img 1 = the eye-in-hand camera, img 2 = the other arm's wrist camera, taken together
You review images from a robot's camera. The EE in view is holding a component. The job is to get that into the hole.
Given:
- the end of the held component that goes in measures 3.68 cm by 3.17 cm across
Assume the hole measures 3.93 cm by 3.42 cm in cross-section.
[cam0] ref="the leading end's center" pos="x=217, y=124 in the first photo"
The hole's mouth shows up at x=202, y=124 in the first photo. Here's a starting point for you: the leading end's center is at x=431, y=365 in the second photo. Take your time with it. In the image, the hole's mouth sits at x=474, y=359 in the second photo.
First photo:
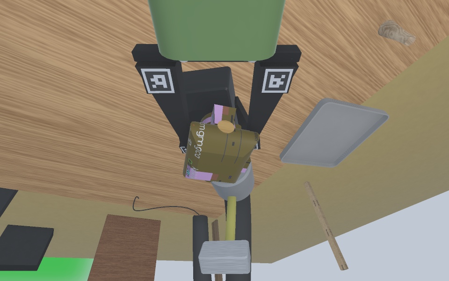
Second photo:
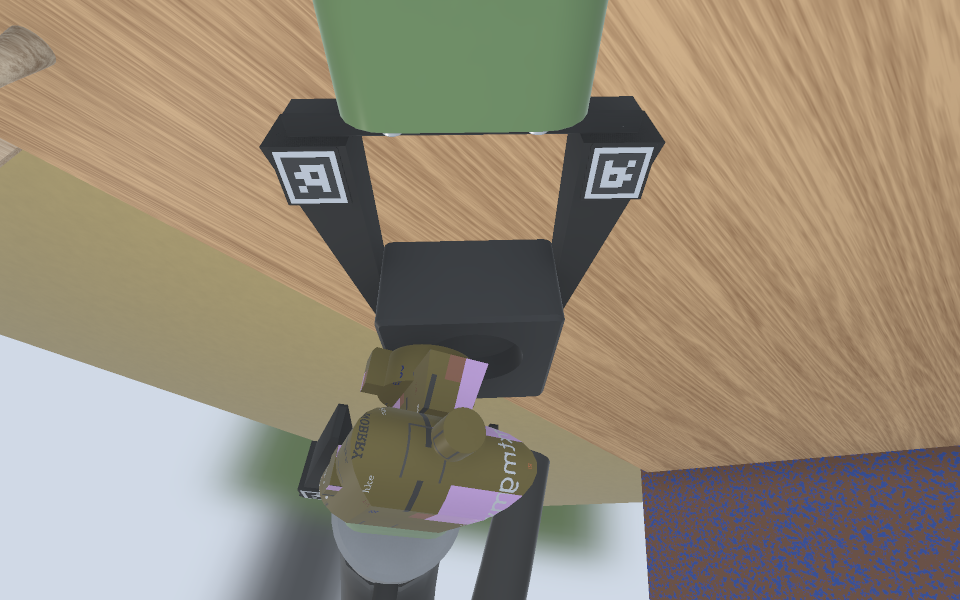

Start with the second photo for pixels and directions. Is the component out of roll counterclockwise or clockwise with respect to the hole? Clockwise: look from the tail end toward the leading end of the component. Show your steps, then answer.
Across its leading end, its midline runs from x=381, y=353 to x=477, y=376
Matched to the hole, that would run from x=380, y=363 to x=481, y=368
So it's rolled about 24° clockwise
Final answer: Clockwise
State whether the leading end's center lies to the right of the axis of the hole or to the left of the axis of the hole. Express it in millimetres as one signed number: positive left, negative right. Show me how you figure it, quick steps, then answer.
Leading end at x=431, y=365, hole at x=474, y=359
Gap along the axis ≈ 1.9 mm
Pushed straight in, it lands at x=431, y=360
Its miss has a component of 42.8 px left
Scale that way ≈ 2.88 px/mm
Offset = 42.8 / 2.88 = 14.9 mm
Final answer: 14.9
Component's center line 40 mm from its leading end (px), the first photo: x=217, y=159
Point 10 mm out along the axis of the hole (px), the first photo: x=200, y=131
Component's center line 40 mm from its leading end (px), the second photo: x=414, y=490
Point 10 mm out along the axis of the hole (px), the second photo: x=474, y=386
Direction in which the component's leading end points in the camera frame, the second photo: [0.05, -0.81, 0.58]
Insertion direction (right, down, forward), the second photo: [-0.04, -0.81, 0.58]
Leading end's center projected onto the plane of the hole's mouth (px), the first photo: x=217, y=123
